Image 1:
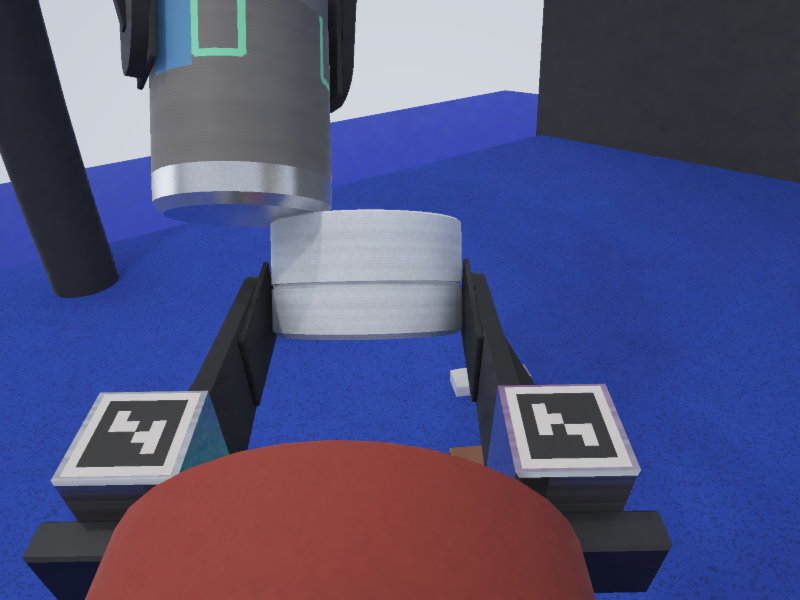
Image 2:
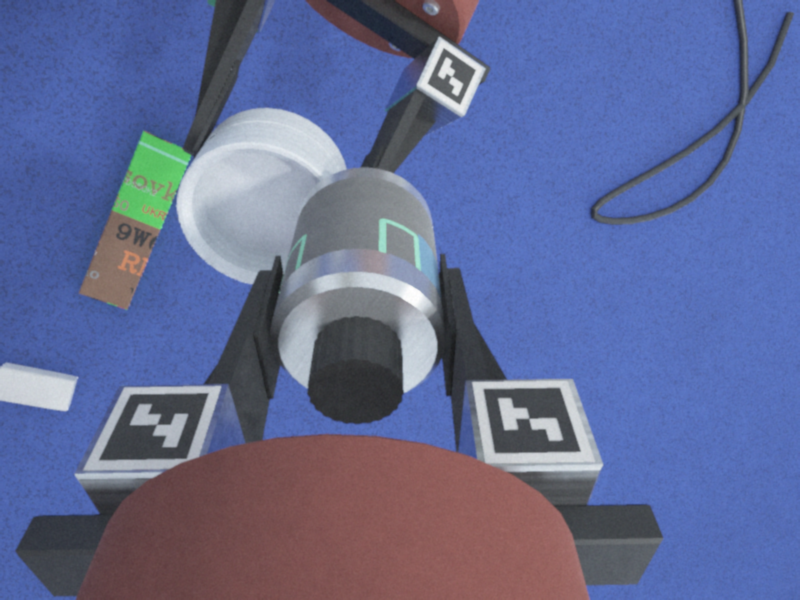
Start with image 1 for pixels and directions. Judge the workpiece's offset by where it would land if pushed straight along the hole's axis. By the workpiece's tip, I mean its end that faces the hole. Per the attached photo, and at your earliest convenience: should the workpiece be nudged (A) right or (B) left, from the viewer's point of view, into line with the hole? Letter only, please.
A

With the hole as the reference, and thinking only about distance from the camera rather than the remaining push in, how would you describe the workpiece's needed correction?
Further from the camera

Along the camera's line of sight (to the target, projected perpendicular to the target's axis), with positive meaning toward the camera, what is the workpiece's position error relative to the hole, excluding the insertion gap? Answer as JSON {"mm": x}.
{"mm": 9.7}

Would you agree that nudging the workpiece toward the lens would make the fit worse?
Yes
